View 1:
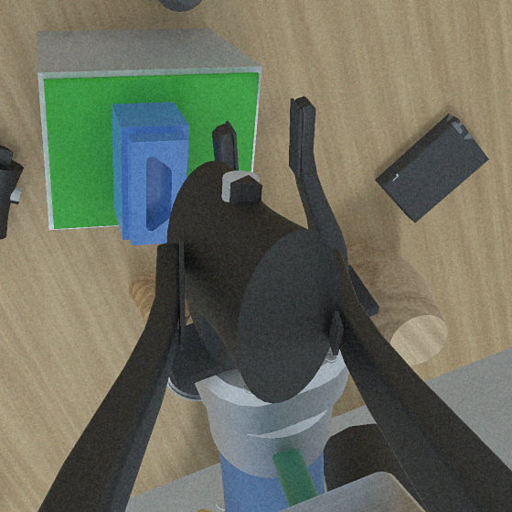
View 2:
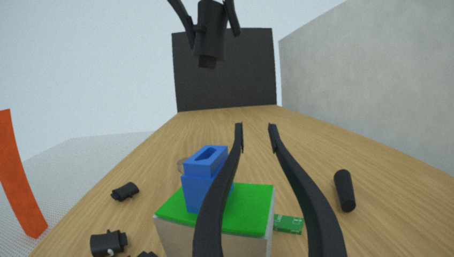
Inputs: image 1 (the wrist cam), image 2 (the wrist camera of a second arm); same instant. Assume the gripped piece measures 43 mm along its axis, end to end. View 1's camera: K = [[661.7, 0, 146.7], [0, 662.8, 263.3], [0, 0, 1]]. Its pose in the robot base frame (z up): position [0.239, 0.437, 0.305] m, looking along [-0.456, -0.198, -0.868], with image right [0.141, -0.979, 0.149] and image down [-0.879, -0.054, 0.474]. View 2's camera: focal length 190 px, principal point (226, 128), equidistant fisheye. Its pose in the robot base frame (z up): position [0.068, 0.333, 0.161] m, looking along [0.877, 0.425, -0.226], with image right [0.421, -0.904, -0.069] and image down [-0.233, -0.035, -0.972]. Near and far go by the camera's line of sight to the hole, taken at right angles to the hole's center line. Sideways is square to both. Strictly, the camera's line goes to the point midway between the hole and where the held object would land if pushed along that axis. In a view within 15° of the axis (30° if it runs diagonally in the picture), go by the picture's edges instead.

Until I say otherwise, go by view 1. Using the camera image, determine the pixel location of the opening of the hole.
(158, 194)

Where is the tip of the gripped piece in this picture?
(197, 224)

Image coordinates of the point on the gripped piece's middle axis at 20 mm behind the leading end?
(233, 263)

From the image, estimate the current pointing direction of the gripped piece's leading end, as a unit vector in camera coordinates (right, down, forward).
[-0.30, -0.44, 0.85]

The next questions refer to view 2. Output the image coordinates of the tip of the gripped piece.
(208, 68)

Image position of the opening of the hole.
(207, 153)

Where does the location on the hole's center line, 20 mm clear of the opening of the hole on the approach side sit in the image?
(204, 123)

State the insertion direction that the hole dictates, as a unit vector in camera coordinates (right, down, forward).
[0.07, 0.97, 0.23]

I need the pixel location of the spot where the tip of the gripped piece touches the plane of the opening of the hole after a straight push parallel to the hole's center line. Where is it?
(214, 146)

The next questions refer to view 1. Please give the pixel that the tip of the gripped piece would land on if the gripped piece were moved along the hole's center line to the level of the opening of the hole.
(158, 147)

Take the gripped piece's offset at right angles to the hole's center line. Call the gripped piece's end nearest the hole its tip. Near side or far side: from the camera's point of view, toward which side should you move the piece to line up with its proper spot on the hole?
Far side

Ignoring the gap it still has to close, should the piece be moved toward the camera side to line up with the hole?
No

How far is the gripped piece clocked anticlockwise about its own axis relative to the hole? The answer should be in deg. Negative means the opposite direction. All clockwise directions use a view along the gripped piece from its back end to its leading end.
+0.3

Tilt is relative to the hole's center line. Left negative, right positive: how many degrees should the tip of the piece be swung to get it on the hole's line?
8.7°

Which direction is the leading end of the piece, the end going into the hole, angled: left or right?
left
